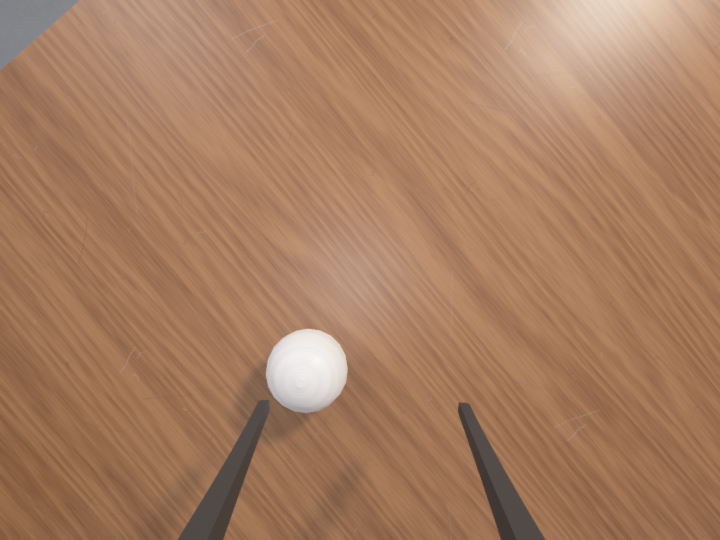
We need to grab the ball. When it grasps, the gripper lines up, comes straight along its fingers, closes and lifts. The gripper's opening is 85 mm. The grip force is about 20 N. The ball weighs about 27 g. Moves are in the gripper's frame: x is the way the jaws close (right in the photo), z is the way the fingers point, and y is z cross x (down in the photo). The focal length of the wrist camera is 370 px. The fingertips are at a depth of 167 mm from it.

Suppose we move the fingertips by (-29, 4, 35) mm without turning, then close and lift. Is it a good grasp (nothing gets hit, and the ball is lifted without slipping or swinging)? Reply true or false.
true

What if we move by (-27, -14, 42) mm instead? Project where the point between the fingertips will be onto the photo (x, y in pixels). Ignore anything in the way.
(314, 335)

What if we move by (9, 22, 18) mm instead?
(380, 419)
